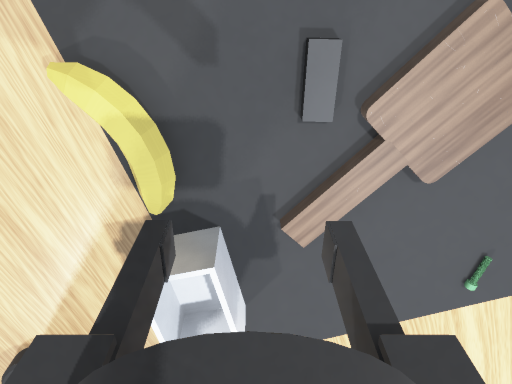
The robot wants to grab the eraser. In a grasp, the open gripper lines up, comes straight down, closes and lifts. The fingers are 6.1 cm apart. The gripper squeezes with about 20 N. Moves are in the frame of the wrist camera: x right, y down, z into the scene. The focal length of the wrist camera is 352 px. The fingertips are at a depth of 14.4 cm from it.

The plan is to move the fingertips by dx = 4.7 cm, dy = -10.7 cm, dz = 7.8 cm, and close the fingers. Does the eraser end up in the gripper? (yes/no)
yes

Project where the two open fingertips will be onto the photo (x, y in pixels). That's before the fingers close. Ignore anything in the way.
(277, 51) and (373, 52)
